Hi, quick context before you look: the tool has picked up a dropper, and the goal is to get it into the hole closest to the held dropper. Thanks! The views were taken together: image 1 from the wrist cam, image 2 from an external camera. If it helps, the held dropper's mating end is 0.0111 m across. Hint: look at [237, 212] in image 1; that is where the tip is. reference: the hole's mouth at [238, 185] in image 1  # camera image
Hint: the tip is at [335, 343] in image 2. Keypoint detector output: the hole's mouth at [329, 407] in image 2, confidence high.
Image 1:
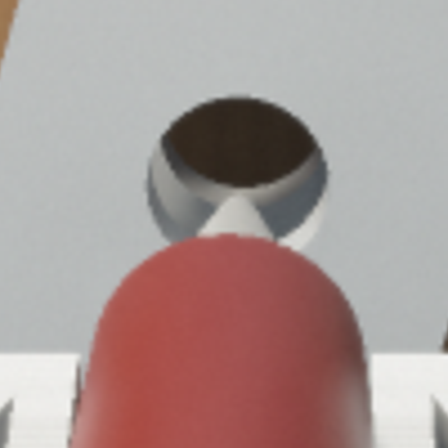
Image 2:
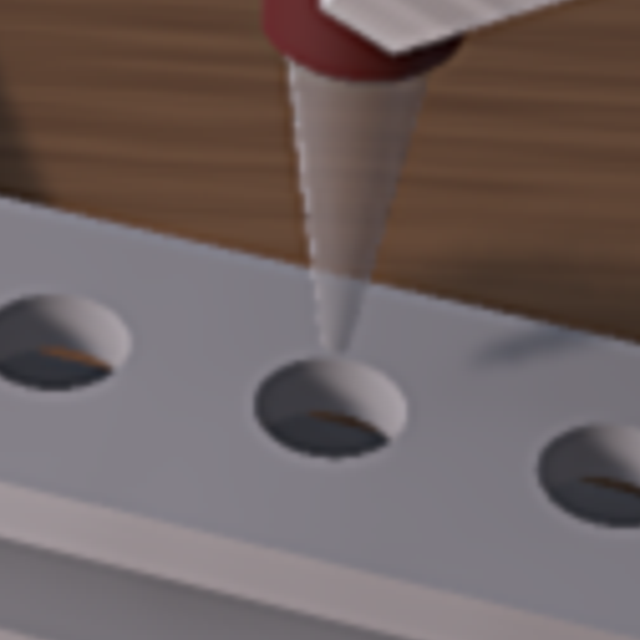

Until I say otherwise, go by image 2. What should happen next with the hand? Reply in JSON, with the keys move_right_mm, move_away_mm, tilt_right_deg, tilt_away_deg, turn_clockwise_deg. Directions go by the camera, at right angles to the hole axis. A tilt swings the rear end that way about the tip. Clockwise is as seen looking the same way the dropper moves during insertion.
{"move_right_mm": 0.0, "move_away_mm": -0.1, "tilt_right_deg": 0, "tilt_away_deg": 0, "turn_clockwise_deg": 0}

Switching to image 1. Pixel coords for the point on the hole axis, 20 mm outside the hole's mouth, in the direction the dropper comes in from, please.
[230, 275]

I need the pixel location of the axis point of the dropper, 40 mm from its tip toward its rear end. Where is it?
[224, 434]

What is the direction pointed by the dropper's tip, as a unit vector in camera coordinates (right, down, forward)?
[-0.01, -0.26, 0.97]

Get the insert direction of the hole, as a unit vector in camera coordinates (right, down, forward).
[0.00, -0.26, 0.97]

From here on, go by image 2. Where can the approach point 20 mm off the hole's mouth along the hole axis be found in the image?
[347, 204]

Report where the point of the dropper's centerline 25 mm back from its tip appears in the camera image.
[358, 75]

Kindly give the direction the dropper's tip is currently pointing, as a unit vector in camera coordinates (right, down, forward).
[-0.06, 0.73, 0.68]

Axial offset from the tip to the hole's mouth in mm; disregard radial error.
6.4 mm

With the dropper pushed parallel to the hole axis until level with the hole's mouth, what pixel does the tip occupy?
[330, 406]

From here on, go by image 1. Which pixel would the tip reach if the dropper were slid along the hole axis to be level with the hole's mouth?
[240, 185]
